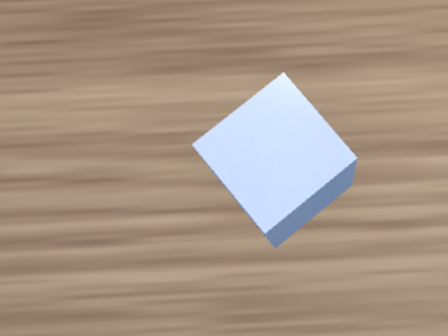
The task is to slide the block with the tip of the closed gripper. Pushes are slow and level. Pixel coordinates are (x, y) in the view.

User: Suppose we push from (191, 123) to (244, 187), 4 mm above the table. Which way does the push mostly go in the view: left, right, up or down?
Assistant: down

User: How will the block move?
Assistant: It slides, and turns counterclockwise by about 25° (seen from above).
